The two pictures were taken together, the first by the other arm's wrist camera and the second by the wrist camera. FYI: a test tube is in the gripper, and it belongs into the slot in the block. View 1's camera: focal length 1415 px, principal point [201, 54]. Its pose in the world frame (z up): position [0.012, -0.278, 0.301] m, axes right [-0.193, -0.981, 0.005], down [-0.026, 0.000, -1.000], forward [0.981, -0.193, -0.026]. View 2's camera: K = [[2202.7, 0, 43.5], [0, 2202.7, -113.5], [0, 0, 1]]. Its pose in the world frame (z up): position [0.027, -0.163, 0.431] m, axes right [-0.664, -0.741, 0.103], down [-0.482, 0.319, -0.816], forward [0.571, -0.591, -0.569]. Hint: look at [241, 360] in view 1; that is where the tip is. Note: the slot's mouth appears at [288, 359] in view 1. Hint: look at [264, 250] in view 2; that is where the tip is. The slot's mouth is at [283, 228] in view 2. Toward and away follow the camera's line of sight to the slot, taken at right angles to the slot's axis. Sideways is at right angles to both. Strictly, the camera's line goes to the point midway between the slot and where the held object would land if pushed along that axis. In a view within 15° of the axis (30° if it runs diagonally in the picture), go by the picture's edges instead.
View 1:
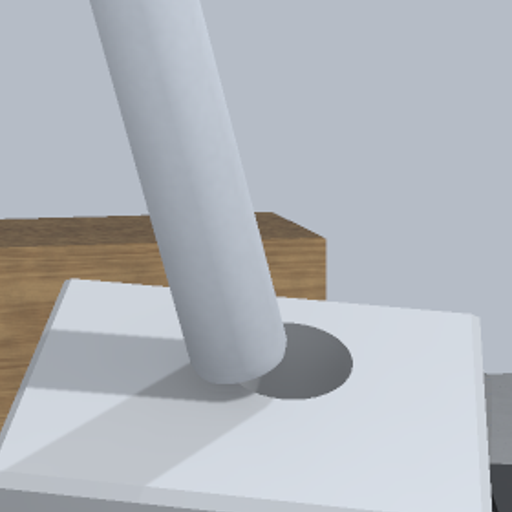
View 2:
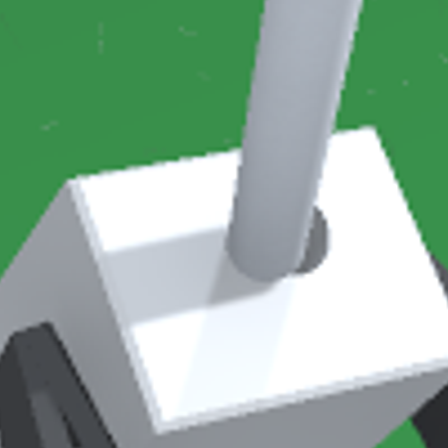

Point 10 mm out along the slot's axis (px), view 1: [292, 256]
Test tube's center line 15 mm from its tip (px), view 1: [196, 193]
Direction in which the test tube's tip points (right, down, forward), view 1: [0.24, 0.93, 0.26]
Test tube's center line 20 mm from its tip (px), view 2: [282, 156]
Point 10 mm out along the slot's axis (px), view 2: [320, 186]
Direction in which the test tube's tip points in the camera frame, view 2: [-0.01, 0.58, 0.81]
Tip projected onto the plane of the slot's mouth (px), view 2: [260, 255]
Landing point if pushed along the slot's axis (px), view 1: [241, 372]

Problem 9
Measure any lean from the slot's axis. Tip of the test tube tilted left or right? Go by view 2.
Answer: Right

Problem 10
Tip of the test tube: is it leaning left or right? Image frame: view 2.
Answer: Right.

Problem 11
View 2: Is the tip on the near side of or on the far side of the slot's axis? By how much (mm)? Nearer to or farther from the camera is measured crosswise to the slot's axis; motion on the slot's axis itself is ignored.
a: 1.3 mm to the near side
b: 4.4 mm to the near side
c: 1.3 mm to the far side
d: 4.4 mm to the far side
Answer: b

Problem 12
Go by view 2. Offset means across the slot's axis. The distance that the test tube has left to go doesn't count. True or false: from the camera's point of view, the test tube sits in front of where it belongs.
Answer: True

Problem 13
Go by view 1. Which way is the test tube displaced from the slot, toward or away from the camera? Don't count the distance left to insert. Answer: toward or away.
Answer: toward
